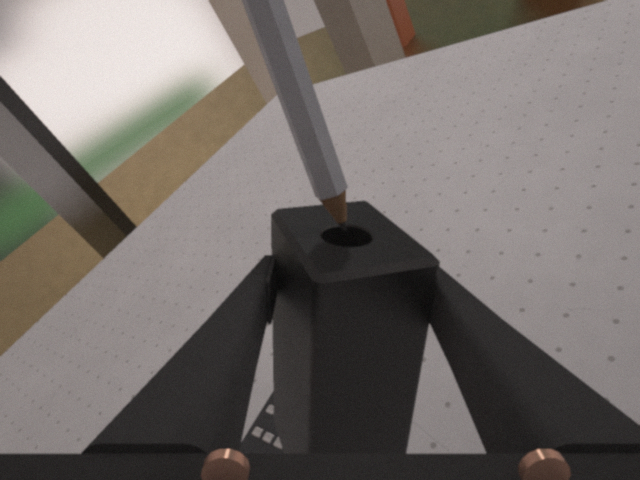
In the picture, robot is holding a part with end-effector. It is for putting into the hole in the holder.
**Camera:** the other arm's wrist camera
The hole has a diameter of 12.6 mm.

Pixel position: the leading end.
[345, 230]
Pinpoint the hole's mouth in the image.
[346, 235]
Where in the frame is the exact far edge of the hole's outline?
[347, 224]
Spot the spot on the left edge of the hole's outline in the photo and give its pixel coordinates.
[321, 233]
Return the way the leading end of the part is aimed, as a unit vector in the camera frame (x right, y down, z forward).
[0.33, 0.87, 0.37]
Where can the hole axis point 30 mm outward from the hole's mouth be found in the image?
[355, 109]
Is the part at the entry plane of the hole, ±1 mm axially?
Yes
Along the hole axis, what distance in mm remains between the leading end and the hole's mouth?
0.3 mm
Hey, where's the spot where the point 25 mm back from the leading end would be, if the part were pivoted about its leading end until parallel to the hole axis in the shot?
[351, 129]
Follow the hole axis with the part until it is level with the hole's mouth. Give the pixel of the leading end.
[345, 231]
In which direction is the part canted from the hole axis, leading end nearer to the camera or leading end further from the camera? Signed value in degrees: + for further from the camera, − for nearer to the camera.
-0.4
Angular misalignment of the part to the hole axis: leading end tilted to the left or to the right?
Right
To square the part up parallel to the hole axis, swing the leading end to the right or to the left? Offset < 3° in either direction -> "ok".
Left
